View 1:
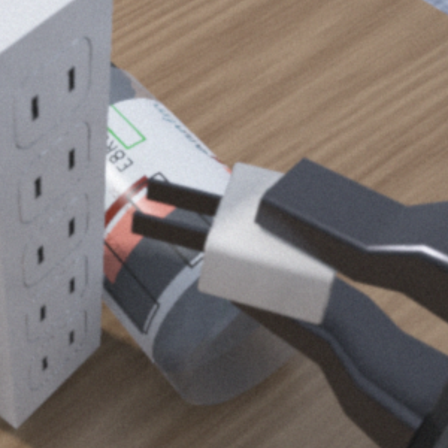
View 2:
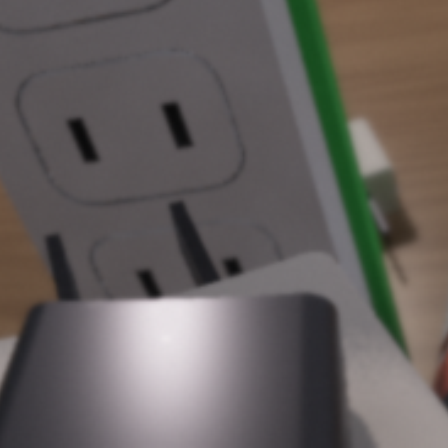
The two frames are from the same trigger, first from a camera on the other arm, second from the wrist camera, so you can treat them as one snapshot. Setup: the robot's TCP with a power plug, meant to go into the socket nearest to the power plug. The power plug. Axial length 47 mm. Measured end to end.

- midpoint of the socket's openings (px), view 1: [55, 173]
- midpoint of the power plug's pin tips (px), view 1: [139, 204]
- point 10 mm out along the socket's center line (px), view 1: [85, 192]
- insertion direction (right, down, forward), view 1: [-0.75, -0.49, 0.45]
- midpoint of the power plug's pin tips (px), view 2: [120, 240]
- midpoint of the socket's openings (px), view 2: [129, 133]
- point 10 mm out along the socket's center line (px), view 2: [115, 182]
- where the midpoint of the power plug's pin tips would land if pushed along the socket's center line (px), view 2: [151, 112]
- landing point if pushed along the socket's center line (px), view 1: [65, 158]

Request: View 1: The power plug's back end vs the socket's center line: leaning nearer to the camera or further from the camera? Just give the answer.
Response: further

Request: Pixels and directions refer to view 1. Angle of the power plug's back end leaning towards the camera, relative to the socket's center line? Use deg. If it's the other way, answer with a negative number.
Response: -13

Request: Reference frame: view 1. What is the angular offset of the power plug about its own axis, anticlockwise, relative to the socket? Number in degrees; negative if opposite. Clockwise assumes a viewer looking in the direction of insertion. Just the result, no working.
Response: -7

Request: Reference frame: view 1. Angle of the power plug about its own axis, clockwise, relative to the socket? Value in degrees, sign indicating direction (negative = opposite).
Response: 7

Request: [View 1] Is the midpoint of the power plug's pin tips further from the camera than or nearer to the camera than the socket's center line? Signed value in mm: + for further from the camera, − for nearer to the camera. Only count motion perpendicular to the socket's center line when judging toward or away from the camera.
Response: 0.1

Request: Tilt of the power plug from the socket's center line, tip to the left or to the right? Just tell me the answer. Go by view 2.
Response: left

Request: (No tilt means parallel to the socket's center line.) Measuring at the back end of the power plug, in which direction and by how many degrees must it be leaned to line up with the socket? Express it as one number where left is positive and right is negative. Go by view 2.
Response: +18°

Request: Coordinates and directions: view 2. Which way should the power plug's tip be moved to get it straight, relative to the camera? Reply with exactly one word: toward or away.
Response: toward

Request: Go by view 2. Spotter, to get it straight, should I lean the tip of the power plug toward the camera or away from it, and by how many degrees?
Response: Toward the camera, 11°
